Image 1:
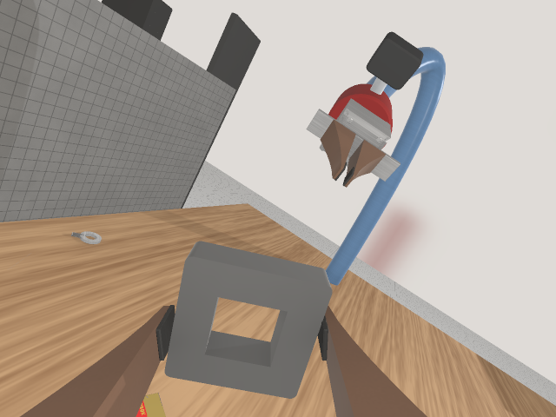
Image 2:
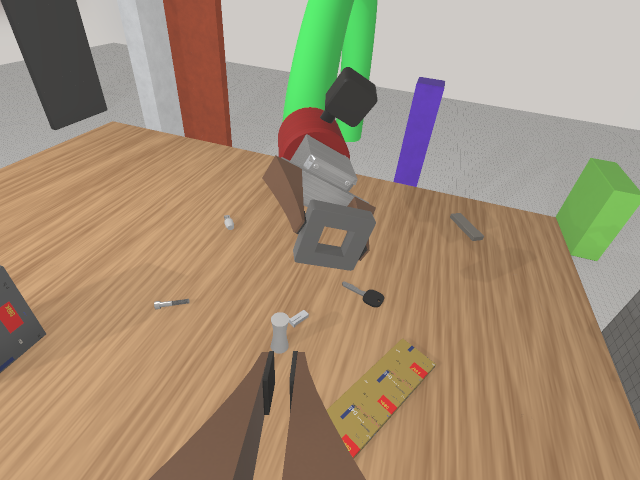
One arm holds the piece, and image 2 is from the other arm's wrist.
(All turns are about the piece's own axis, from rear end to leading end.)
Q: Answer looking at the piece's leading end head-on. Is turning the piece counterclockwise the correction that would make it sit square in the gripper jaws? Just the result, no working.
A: no

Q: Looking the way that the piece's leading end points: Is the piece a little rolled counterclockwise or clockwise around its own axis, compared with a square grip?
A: clockwise

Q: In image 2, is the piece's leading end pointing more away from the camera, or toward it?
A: toward
